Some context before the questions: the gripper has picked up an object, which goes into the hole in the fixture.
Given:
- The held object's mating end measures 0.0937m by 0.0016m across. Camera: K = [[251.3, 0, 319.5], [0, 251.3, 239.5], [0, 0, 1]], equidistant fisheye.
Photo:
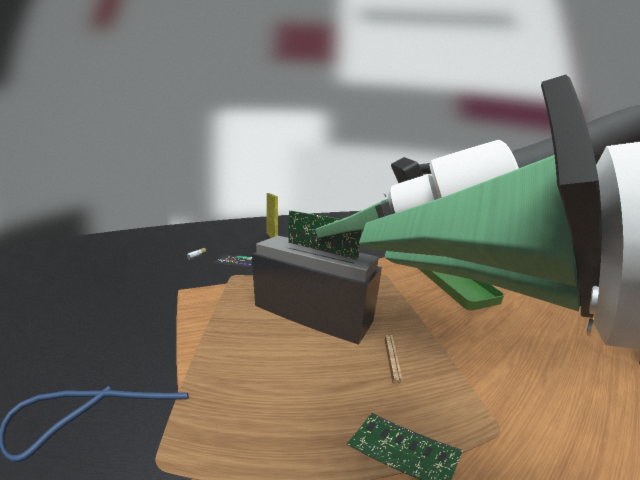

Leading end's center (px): [320, 250]
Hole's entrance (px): [317, 254]
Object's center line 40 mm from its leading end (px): [323, 217]
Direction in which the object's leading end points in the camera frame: [-0.06, 0.95, 0.30]
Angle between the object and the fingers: 65°
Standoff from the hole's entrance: 7.9 mm
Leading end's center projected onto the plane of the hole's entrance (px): [320, 256]

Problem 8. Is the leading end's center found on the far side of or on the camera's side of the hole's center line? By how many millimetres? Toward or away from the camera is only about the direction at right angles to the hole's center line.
Hard to tell from this view: probably between 12.0 mm to the camera's side and 3.0 mm to the far side. I'd look again from closer, or from another side.

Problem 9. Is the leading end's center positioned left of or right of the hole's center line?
Right

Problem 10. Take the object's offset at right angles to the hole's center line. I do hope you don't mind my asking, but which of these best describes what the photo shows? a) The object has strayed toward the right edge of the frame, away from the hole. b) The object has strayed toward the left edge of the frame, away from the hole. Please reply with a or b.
a

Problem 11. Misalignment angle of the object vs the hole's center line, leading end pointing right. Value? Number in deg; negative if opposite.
-1

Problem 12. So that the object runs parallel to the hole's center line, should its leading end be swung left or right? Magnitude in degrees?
Right, 1°
